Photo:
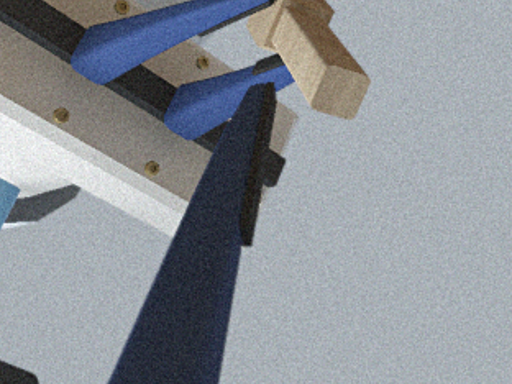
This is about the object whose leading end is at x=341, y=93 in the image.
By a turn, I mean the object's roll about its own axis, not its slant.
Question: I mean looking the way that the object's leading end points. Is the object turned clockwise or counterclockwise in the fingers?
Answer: clockwise
